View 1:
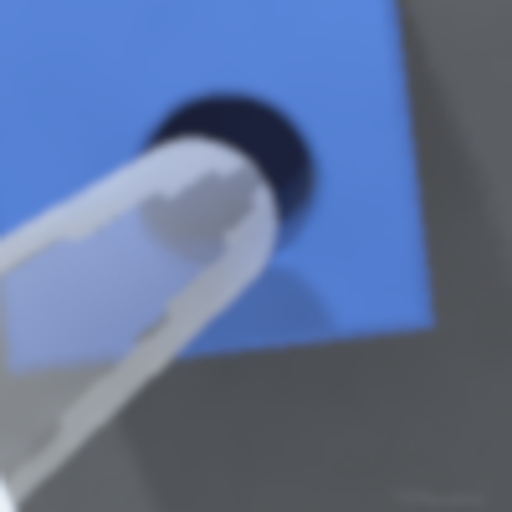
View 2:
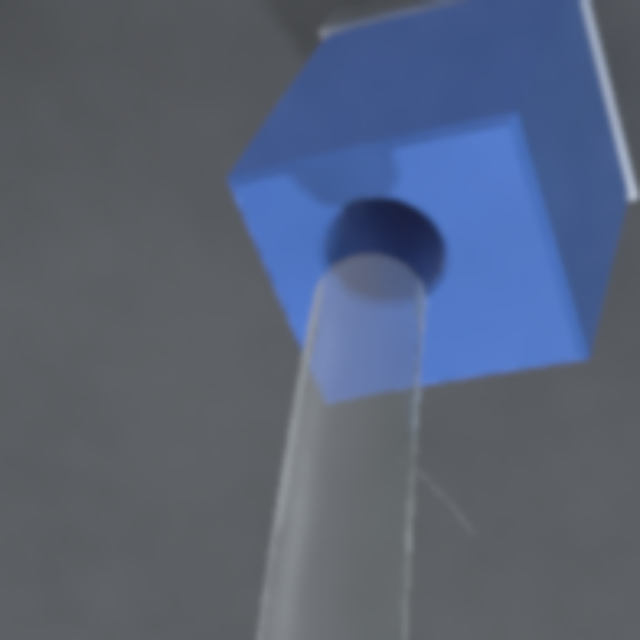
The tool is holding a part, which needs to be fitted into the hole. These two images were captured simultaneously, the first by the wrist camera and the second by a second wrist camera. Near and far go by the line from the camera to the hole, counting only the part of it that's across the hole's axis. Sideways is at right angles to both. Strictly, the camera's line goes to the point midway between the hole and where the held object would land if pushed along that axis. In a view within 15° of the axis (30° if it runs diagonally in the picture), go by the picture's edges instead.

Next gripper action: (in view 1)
Tilt the part's back end 11° to the right, pivoting on its tip. Shift the part 1.9 mm to the right and 1.2 mm toward the top of the picture. Then slide it straight in.
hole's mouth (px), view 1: (227, 183)
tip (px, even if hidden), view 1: (198, 218)
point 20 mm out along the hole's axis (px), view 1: (218, 217)
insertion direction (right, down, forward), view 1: [-0.01, 0.02, 1.00]
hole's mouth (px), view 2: (382, 252)
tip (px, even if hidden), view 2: (370, 299)
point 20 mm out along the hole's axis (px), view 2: (341, 344)
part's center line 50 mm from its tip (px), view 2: (338, 577)
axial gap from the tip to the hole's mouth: 12.7 mm
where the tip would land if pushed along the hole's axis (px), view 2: (395, 243)
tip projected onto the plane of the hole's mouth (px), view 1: (204, 197)
